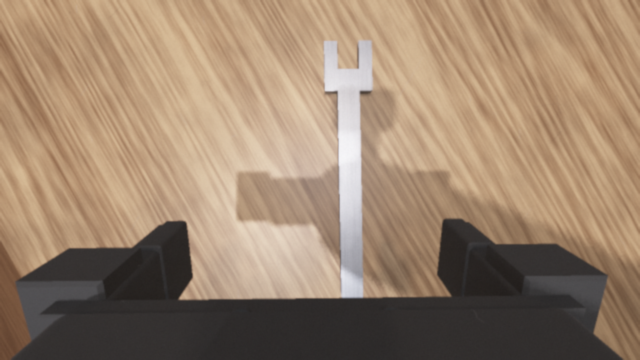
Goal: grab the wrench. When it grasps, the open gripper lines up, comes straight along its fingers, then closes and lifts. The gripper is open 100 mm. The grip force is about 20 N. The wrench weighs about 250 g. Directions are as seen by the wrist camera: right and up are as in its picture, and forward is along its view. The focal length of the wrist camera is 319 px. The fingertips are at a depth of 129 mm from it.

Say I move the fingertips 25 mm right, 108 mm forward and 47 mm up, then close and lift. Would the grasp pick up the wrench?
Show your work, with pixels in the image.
Open fingertips: (284, 153) and (419, 153)
Their height above the table: 7 mm
Way in: clear.
The fingers overlap it by 6 mm from their tips.
Width at the pads: 15 mm
Once gripped, the pads press on it head-on.
Weight: about 250 g
Center of mass: (349, 159)
The pads can hold that.
Answer: Yes

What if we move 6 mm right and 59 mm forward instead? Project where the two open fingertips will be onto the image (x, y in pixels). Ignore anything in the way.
(242, 227) and (412, 225)

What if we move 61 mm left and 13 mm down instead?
(38, 282) and (288, 279)
